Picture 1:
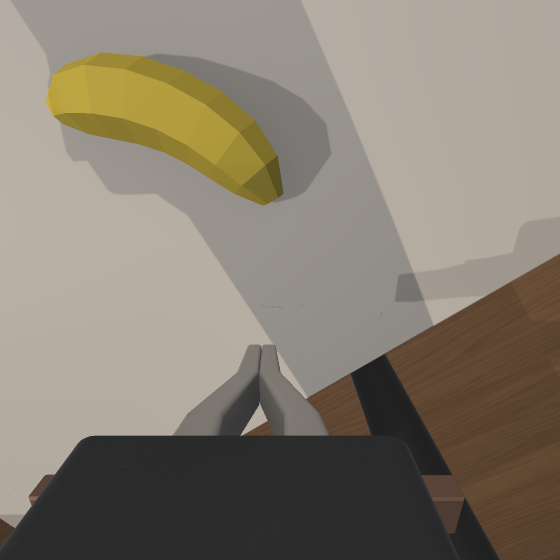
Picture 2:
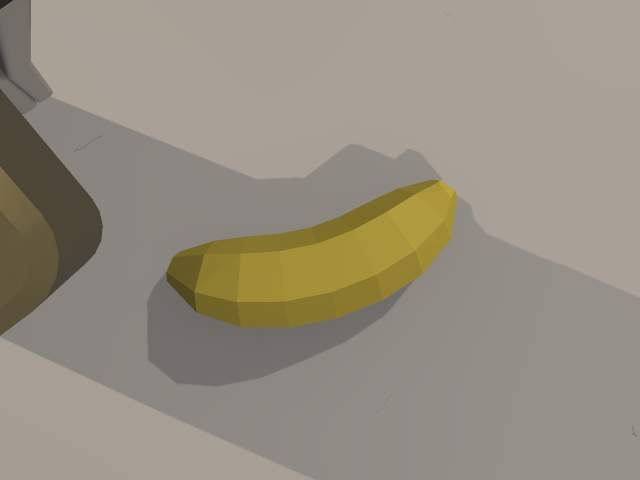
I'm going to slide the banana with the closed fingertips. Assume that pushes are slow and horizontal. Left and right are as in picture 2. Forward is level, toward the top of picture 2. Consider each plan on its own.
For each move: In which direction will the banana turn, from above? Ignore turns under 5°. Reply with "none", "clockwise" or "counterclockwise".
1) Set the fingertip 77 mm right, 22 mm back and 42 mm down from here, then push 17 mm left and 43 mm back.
counterclockwise
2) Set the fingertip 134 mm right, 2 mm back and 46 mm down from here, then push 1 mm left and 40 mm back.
clockwise
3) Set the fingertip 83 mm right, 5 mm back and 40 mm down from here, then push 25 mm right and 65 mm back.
clockwise
